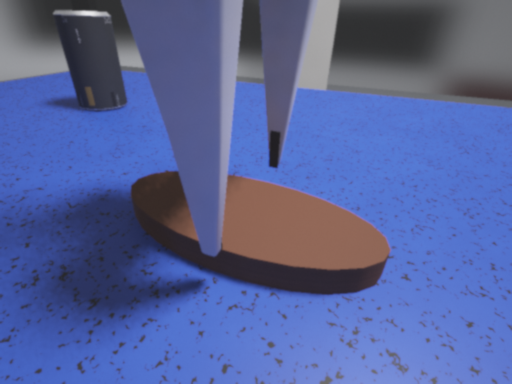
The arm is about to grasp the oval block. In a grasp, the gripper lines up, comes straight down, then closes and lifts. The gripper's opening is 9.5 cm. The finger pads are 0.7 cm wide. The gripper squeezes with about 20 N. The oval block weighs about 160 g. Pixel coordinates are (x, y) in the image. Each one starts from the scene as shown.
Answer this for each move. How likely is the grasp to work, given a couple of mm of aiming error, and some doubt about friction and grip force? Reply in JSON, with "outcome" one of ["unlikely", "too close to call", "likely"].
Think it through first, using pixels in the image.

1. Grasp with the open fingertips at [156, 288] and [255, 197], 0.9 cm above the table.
Way in: a finger hits the oval block at [260, 188].
Answer: {"outcome": "unlikely"}

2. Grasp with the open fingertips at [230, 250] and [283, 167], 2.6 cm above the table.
Way in: clear.
Between the pads: nothing. They close 0.8 cm short of it.
Answer: {"outcome": "unlikely"}

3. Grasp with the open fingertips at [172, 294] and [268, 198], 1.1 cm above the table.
Way in: a finger hits the oval block at [274, 192].
Answer: {"outcome": "unlikely"}

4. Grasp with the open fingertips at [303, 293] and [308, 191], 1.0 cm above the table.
Way in: clear.
The fingers overlap it by 0.8 cm from their tips.
Width at the pads: 6.9 cm
Once gripped, the pads press on it about 15° from head-on.
Weight: about 160 g
Center of mass: [243, 220], 4.0 cm horizontally from the middle of where it's gripped
The pads can hold that.
Answer: {"outcome": "likely"}

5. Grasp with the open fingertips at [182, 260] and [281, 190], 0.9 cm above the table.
Way in: clear.
The fingers overlap it by 0.9 cm from their tips.
Width at the pads: 7.8 cm
Once gripped, the pads press on it about 10° from head-on.
Weight: about 160 g
Center of mass: [243, 220], 0.3 cm horizontally from the middle of where it's gripped
The pads can hold that.
Answer: {"outcome": "likely"}

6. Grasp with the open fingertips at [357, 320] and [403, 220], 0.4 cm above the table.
Way in: clear.
The fingers overlap it by 1.4 cm from their tips.
They meet a corner or a slope.
That's too steep for friction to hold.
Answer: {"outcome": "unlikely"}
